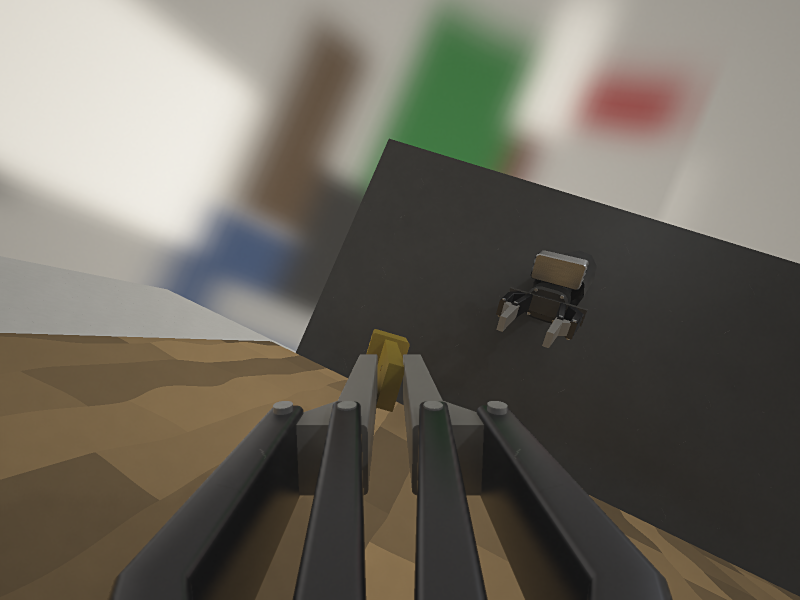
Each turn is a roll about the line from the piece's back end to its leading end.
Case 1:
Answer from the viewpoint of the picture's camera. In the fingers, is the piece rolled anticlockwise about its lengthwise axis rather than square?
No
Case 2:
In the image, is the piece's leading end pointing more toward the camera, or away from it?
Away
